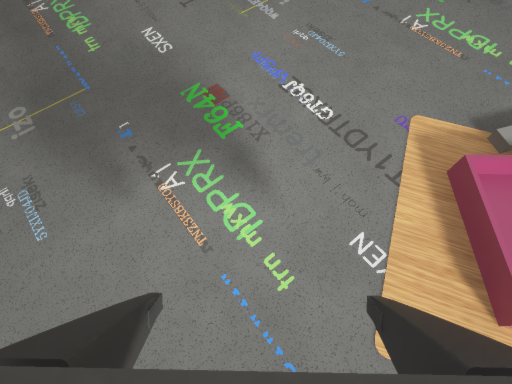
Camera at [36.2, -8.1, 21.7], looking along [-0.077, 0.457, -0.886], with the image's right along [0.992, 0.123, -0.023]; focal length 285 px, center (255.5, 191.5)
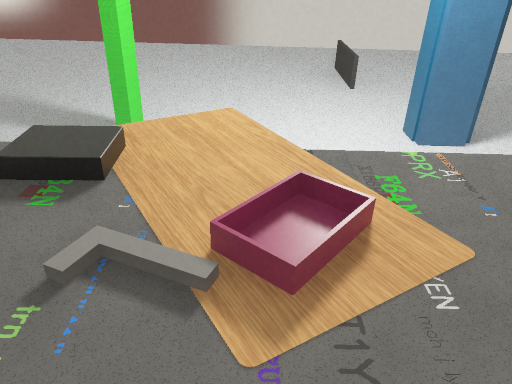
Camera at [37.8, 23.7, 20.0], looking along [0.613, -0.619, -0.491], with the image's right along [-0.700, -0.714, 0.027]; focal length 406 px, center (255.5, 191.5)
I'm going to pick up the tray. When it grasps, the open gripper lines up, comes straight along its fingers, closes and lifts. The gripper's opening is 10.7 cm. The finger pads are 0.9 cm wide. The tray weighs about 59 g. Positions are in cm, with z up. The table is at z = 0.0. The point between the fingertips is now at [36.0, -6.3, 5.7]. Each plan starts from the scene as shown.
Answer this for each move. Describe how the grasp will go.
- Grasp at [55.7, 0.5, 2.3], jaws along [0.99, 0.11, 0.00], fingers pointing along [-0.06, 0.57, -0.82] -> It's held firmly, and lifts cleanly.
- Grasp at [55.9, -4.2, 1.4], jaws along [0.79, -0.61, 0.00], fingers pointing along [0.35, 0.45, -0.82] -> A finger hits the tray on the way in.
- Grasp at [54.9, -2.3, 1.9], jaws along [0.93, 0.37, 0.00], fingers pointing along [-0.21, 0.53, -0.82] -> It's held firmly, and lifts cleanly.
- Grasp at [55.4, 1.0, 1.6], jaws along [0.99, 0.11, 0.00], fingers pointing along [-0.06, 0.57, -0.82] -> It's held firmly, and lifts cleanly.
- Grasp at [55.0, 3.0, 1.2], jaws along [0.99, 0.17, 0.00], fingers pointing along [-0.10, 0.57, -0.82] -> It's held firmly, and lifts cleanly.
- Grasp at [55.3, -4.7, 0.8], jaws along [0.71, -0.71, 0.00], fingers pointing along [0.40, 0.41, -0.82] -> A finger hits the tray on the way in.
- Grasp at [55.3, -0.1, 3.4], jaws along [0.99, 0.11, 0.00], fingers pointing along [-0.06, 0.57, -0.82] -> The fingers miss it, and close on air.
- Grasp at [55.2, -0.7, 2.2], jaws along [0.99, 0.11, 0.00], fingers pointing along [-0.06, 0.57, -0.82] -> It's held firmly, and lifts cleanly.
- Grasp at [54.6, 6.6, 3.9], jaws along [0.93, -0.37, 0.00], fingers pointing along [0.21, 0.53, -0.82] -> The fingers miss it, and close on air.
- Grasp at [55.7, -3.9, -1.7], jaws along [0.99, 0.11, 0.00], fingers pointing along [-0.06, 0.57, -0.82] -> A finger hits the table on the way in.
